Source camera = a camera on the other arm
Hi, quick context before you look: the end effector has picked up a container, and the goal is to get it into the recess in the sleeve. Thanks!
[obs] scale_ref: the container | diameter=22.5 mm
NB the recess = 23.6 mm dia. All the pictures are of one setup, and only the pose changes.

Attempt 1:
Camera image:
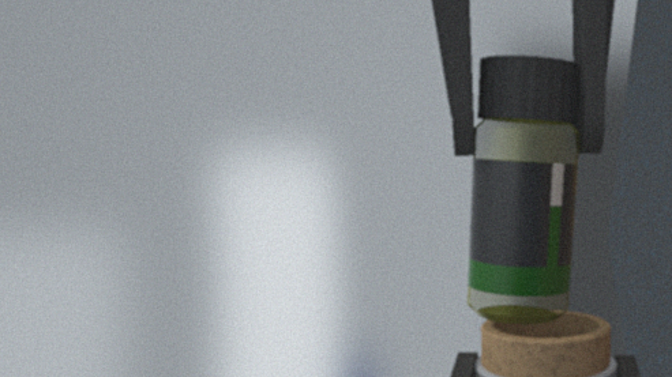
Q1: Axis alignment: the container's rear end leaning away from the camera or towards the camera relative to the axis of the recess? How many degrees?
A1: 0°
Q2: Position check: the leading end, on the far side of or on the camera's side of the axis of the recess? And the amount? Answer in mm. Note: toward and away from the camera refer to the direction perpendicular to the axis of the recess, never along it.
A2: 0.0 mm
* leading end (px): (517, 313)
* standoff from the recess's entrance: 2.4 mm

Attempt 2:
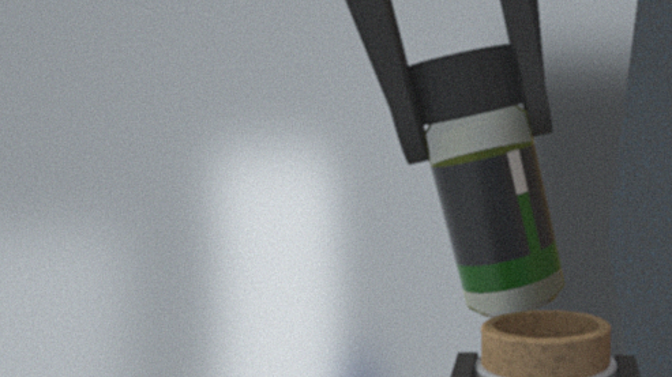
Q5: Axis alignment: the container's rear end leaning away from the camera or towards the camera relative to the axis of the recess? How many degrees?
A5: towards, 6°
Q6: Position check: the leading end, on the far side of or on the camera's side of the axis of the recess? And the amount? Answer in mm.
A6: far side, 2.0 mm
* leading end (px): (517, 301)
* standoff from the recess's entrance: 4.8 mm

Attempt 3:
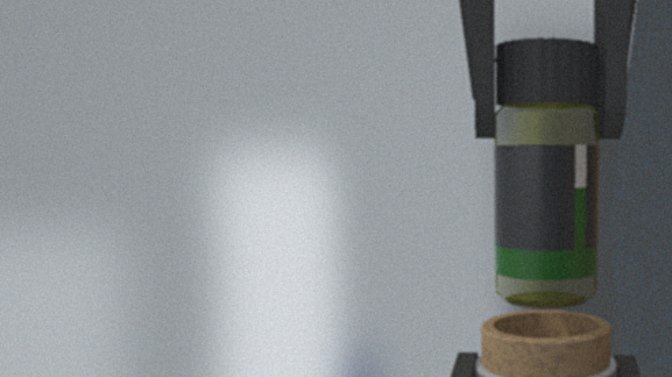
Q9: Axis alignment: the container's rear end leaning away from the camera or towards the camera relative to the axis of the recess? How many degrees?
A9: 0°
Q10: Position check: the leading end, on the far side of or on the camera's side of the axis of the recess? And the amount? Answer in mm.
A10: 0.0 mm
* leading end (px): (546, 299)
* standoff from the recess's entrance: 5.7 mm

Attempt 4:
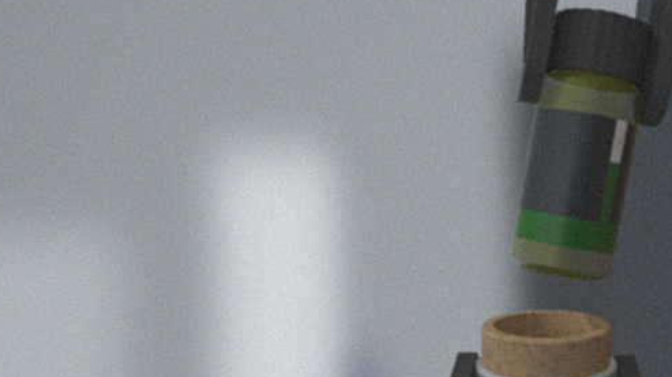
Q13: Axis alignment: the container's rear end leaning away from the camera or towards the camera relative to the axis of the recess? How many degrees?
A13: away, 4°
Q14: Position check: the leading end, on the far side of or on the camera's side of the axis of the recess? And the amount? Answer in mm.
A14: far side, 0.3 mm
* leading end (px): (558, 272)
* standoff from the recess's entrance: 11.8 mm

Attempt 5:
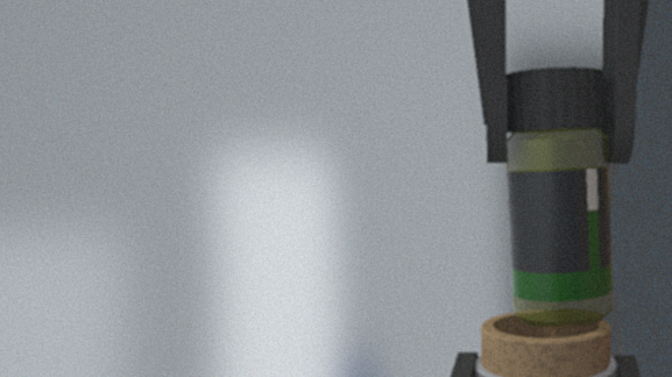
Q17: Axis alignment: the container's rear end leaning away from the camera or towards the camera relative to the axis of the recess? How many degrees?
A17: 0°
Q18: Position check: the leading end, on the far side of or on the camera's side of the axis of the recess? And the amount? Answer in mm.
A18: far side, 3.4 mm
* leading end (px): (563, 318)
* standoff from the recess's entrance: 0.6 mm

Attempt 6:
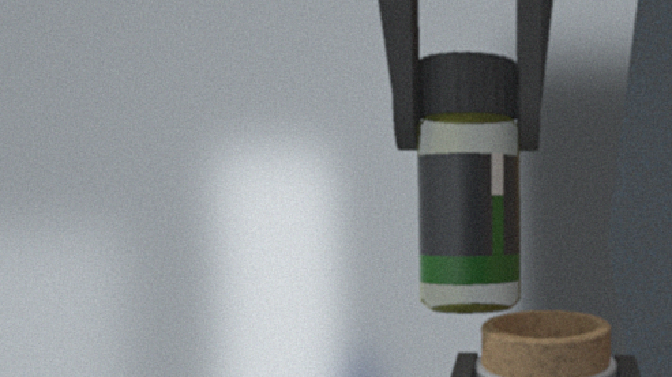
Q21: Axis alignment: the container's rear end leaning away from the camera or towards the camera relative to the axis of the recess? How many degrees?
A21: away, 5°
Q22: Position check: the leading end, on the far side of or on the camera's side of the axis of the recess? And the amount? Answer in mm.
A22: far side, 2.6 mm
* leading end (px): (470, 307)
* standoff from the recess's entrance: 3.3 mm
